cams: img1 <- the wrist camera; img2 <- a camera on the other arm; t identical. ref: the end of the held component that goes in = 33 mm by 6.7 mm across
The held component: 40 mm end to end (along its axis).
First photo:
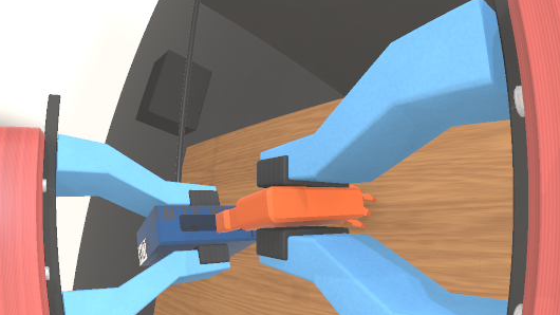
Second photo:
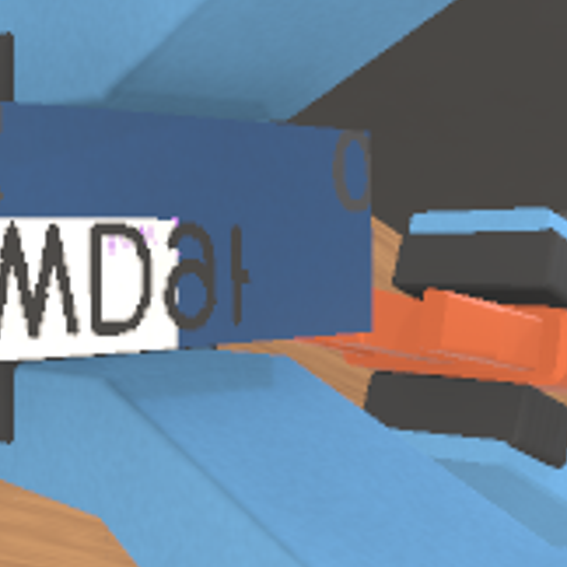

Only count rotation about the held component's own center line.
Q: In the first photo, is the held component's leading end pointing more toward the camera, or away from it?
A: away
